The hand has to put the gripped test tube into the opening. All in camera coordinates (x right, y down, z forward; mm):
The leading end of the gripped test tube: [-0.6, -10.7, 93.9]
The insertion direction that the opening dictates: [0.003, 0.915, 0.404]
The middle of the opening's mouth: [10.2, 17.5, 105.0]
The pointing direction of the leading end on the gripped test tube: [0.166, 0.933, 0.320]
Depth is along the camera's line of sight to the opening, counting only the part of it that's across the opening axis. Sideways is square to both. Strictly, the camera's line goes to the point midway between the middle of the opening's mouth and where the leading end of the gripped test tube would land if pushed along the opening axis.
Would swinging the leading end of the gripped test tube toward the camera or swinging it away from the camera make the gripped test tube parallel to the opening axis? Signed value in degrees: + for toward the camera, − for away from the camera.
-4
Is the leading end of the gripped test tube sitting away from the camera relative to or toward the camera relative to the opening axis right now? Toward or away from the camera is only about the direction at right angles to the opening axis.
Away
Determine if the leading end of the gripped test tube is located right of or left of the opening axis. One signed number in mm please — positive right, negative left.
-10.7
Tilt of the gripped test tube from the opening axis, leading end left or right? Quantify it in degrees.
Right, 10°
